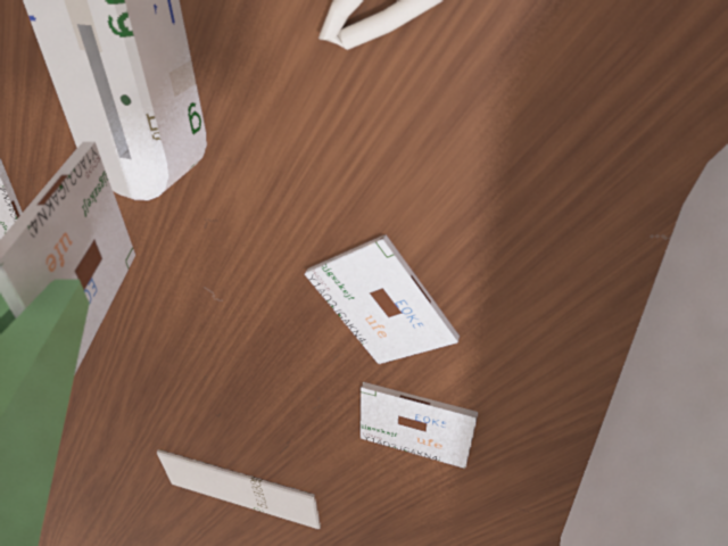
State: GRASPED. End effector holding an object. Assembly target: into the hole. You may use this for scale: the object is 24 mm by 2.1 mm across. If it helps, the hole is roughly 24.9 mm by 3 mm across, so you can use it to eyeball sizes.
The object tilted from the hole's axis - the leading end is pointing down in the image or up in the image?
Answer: Up
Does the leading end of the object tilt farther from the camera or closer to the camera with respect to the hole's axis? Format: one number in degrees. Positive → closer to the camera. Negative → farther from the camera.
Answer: -15
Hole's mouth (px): (106, 97)
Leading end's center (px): (111, 202)
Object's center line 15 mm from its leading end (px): (78, 253)
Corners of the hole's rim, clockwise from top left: (76, 23), (91, 25), (132, 159), (119, 157)
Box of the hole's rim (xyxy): [76, 23, 132, 159]
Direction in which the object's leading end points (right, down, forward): [-0.01, -0.64, 0.77]
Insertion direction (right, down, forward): [0.31, -0.60, 0.74]
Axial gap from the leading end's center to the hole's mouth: 12 mm
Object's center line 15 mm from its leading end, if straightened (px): (50, 249)
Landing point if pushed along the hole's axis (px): (151, 171)
